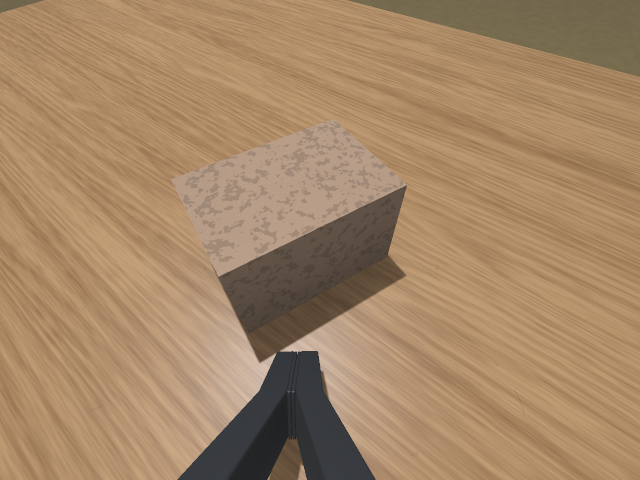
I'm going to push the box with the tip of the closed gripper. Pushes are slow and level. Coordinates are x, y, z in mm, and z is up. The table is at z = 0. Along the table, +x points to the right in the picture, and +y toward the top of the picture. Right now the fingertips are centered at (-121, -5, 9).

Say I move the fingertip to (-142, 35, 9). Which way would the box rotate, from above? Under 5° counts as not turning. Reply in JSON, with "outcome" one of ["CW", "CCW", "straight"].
{"outcome": "CW"}

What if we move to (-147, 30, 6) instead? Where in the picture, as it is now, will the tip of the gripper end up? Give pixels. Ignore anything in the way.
(242, 290)

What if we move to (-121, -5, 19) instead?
(295, 363)

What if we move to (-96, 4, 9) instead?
(361, 346)
